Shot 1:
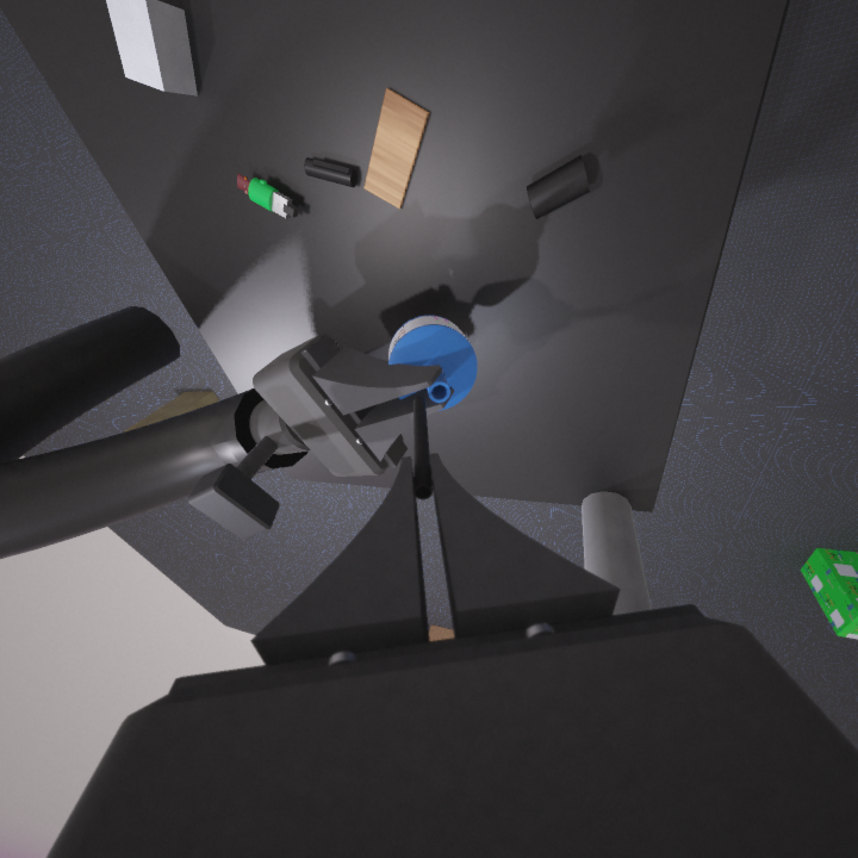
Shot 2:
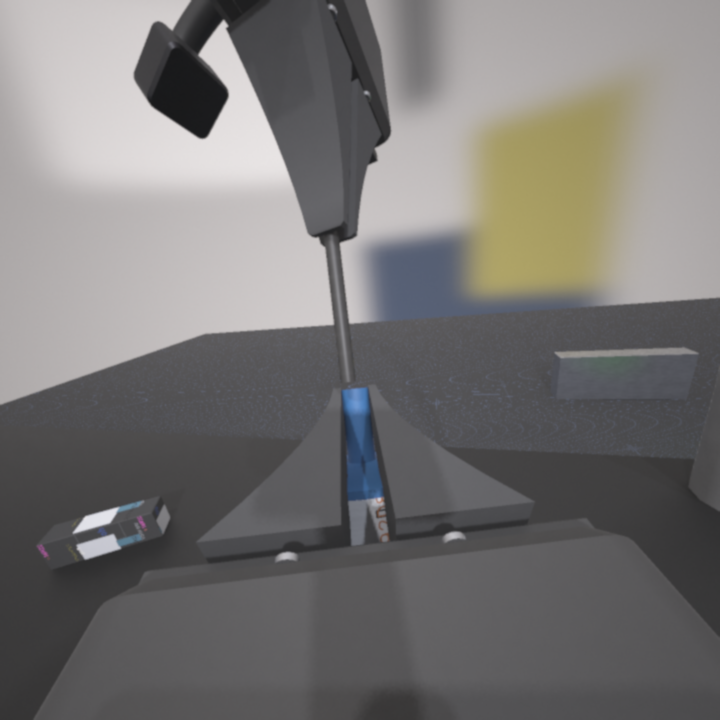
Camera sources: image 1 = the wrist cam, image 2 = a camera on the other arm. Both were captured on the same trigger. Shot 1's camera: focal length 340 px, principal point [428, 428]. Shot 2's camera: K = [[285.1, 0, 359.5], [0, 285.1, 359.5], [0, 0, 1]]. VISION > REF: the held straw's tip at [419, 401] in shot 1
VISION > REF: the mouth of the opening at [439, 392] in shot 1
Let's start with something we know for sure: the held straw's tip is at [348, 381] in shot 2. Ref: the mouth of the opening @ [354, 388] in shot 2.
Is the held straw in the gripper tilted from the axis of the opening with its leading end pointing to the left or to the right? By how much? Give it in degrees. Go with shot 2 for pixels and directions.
Right, 0.9°
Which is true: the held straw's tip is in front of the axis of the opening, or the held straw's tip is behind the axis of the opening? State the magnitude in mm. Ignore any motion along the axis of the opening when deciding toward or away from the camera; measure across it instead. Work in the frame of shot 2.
In front, 11.4 mm
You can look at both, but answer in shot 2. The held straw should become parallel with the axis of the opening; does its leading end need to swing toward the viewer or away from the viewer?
Toward
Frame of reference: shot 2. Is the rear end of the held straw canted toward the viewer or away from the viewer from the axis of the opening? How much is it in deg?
Toward, 2.7°
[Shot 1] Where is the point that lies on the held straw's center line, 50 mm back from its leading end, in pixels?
[421, 453]
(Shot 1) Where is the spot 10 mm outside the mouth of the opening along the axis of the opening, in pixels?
[441, 400]
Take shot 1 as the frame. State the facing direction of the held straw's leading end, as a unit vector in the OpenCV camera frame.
[-0.04, -0.49, 0.87]
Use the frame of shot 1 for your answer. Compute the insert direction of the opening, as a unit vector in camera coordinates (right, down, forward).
[-0.09, -0.48, 0.87]
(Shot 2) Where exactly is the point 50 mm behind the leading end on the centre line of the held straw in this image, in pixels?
[334, 263]
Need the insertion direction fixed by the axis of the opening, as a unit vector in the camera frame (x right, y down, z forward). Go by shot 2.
[0.10, 0.99, -0.10]
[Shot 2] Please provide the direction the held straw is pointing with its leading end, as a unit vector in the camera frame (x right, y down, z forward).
[0.12, 0.99, -0.06]
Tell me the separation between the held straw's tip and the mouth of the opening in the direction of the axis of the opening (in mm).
3.0 mm
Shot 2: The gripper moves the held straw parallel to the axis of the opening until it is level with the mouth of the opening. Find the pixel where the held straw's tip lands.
[349, 389]
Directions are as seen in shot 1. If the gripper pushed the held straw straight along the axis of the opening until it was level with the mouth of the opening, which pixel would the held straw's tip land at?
[419, 399]
